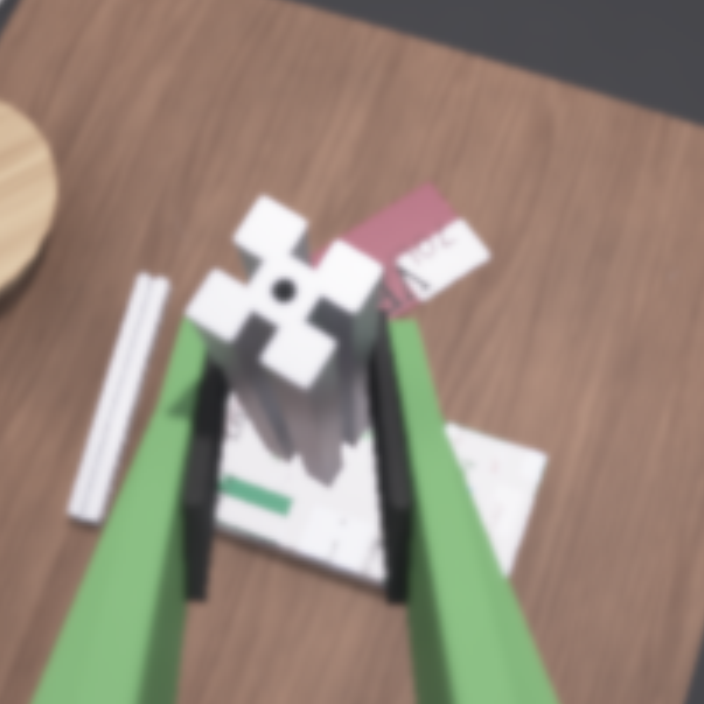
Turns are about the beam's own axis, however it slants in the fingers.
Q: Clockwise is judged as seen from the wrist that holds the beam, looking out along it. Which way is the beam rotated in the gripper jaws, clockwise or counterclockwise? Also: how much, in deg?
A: 31° clockwise

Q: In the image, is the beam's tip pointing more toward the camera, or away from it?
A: Away
